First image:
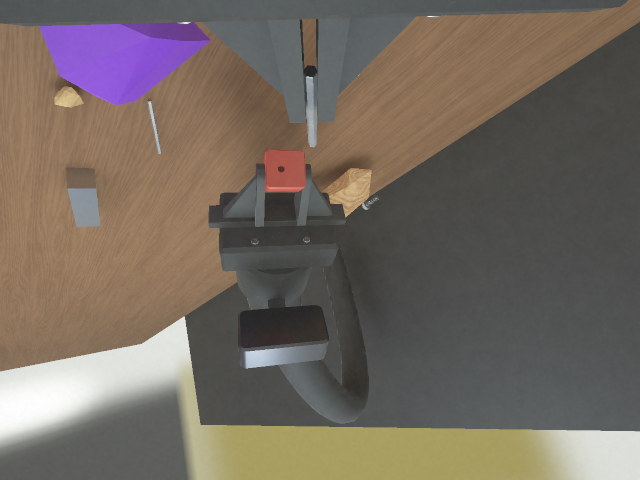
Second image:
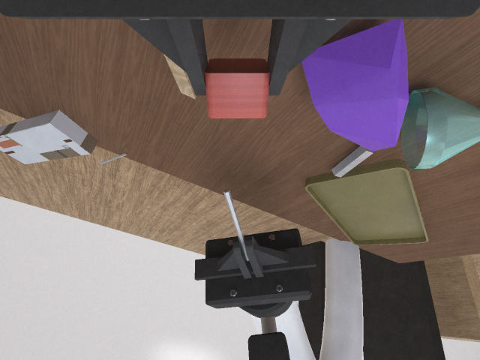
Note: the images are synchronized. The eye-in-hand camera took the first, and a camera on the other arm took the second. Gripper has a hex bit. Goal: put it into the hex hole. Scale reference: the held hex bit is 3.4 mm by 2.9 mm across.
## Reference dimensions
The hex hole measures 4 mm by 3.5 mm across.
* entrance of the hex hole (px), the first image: (281, 168)
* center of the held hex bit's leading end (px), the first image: (312, 143)
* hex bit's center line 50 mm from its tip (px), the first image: (311, 94)
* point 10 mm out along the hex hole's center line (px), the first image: (283, 165)
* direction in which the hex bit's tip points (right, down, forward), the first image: [0.00, -0.02, 1.00]
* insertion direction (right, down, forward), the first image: [-0.21, -0.03, 0.98]
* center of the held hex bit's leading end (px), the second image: (226, 190)
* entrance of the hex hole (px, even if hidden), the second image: (243, 108)
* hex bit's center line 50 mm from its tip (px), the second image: (244, 247)
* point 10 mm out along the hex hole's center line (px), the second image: (243, 130)
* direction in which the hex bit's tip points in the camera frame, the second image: [-0.21, -0.76, -0.61]
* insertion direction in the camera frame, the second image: [0.00, -0.79, -0.61]
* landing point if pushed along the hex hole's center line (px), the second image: (223, 105)
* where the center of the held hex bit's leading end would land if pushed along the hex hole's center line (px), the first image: (296, 164)

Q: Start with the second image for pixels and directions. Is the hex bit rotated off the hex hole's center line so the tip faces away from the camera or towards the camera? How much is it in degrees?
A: towards, 1°

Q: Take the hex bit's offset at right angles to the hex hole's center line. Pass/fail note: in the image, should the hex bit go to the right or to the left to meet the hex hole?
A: To the right

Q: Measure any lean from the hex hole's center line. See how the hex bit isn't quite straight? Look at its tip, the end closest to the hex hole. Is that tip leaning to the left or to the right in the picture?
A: Left

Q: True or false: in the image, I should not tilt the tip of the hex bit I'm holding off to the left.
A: True

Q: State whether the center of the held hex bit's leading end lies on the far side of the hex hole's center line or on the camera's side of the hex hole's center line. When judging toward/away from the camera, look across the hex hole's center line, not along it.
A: far side

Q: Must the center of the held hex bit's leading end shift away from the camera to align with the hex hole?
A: no

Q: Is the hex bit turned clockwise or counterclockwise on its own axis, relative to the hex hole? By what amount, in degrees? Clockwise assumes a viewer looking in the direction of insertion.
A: Hard to tell from this view: probably between 0° and 38° counterclockwise. I'd look again from closer, or from another side.

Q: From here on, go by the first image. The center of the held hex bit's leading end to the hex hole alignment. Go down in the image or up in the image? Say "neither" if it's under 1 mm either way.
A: down

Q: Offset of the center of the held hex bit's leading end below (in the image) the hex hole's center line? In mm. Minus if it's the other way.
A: -3.0

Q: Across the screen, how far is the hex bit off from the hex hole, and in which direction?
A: 8.3 mm to the right

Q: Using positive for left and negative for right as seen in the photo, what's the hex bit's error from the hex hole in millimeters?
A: -8.3 mm
